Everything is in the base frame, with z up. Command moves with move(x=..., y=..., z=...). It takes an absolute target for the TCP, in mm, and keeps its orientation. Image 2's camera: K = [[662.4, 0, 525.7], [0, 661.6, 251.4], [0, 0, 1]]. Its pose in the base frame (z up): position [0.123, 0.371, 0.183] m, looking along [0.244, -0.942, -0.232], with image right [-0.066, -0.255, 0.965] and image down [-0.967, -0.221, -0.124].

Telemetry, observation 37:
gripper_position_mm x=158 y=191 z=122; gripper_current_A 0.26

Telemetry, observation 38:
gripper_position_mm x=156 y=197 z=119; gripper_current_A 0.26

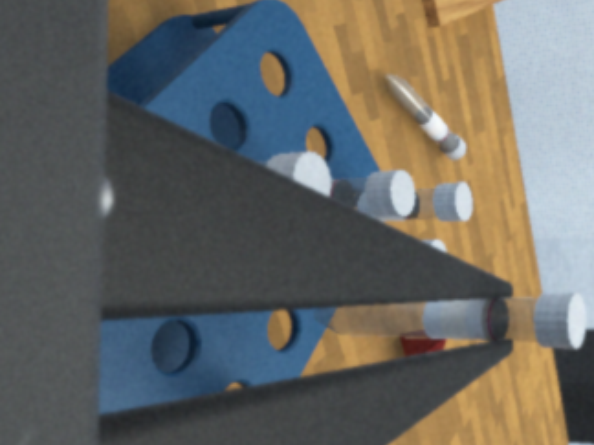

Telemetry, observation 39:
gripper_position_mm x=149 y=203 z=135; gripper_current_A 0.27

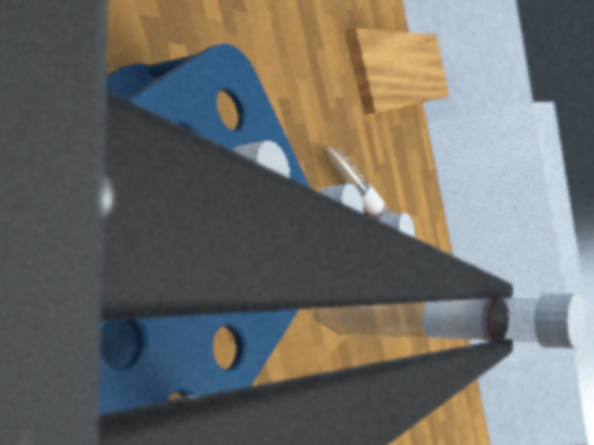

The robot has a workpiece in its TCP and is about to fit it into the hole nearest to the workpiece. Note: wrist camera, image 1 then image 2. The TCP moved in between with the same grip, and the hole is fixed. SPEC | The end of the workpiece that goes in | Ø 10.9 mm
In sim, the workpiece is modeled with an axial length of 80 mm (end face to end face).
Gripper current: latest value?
0.27 A
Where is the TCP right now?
x=149 y=203 z=135
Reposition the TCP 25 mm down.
move(x=149, y=203, z=110)
